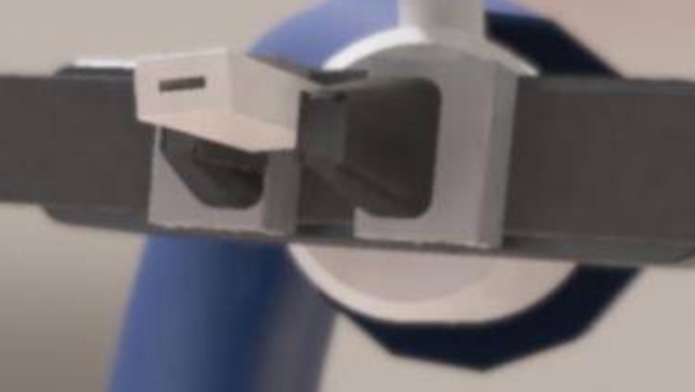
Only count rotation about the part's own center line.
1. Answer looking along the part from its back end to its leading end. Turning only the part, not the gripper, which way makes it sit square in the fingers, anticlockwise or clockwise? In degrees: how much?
7 degrees anticlockwise
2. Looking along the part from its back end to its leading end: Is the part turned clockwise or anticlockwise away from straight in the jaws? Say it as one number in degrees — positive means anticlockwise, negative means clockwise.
-7
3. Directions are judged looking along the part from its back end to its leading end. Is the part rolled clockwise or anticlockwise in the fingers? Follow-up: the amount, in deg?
7 degrees clockwise
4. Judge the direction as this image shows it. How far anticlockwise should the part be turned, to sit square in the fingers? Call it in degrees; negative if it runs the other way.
-7
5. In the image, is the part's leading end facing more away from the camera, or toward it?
toward
